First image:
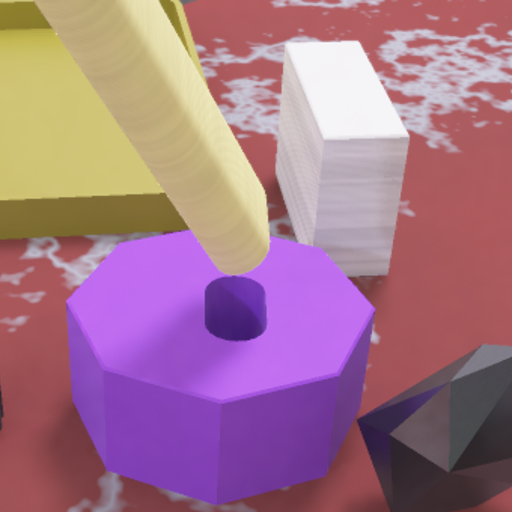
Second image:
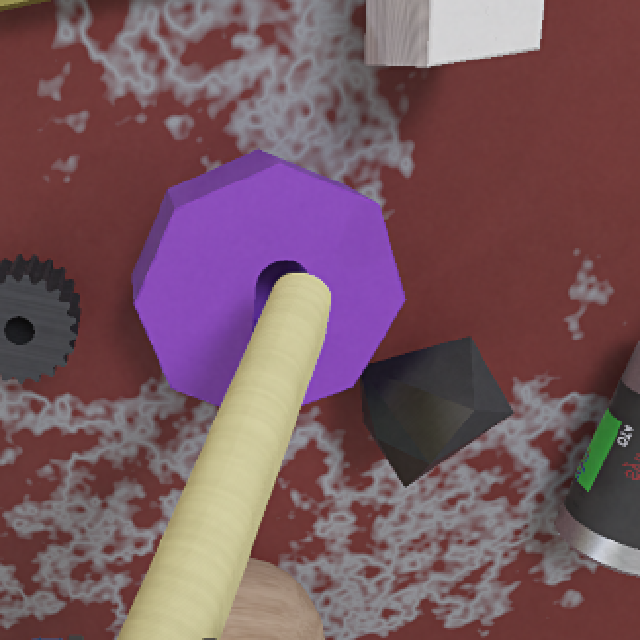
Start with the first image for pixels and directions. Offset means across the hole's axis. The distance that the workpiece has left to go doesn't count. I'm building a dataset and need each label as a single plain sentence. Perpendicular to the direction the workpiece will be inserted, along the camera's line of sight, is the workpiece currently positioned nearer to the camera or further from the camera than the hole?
It is positioned further from the camera.
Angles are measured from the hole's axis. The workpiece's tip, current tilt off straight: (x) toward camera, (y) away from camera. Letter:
y
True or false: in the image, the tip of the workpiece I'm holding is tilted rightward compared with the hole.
True
